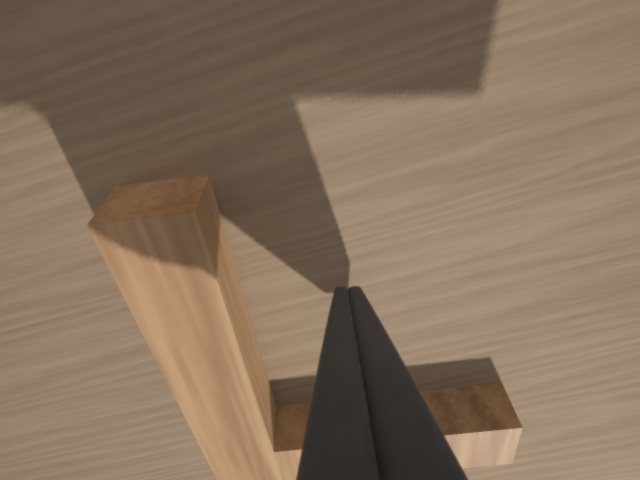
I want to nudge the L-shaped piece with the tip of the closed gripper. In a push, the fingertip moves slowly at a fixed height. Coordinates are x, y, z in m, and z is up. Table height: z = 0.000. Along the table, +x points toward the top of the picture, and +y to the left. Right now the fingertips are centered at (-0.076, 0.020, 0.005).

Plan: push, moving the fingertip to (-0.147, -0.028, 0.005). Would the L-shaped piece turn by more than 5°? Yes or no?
Yes

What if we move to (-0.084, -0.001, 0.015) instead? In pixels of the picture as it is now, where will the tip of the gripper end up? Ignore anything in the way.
(424, 346)
